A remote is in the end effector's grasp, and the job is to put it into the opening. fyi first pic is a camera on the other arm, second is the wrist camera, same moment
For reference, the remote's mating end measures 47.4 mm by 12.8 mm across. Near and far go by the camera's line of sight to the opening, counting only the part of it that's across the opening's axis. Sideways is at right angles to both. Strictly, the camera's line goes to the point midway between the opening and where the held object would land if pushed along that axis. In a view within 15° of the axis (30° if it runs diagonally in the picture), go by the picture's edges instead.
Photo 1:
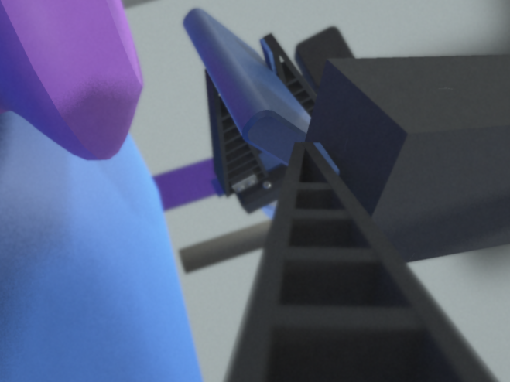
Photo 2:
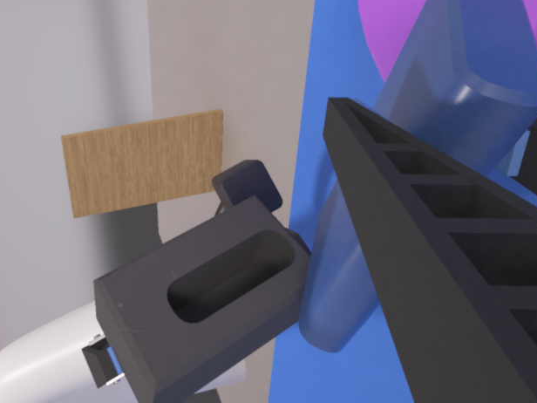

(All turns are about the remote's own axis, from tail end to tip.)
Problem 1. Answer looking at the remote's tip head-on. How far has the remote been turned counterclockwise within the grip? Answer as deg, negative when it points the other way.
25
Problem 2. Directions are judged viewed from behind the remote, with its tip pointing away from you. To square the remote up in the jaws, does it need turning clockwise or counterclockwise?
Counterclockwise
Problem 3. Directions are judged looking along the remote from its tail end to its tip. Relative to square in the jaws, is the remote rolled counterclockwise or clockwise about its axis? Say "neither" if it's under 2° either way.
Clockwise
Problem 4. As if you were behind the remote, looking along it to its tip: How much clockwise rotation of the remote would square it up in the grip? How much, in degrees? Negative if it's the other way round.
-25
